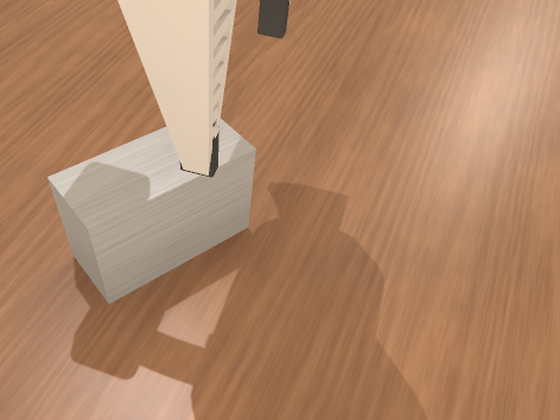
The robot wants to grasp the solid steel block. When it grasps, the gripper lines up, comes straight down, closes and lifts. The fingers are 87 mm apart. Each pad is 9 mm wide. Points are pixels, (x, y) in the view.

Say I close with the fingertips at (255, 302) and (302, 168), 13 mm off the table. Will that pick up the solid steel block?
No
